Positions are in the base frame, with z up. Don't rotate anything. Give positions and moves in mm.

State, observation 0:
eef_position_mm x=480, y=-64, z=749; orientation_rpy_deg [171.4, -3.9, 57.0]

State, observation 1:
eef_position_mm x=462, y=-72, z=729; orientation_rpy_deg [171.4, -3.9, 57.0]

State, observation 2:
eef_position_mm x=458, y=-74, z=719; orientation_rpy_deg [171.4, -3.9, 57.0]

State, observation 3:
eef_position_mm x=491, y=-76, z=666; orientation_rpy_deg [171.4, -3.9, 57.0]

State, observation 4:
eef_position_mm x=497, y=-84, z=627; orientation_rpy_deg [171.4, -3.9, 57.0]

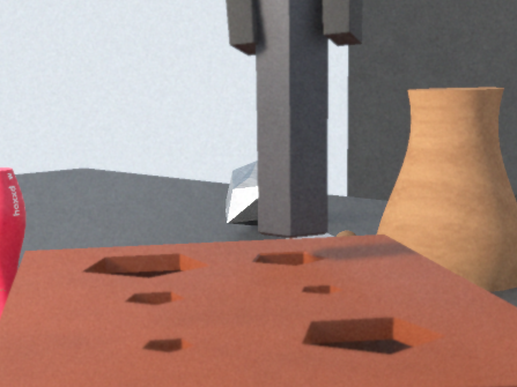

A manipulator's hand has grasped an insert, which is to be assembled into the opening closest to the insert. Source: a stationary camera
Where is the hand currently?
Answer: x=497, y=-84, z=627
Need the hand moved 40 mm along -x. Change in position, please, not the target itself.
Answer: x=-40, y=0, z=0
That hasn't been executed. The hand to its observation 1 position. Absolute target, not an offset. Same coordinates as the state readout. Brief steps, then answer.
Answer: Now at x=497, y=-84, z=627
Move by x=-35, y=12, z=102
x: 497 - 35 = 462
y: -84 + 12 = -72
z: 627 + 102 = 729
=> x=462, y=-72, z=729
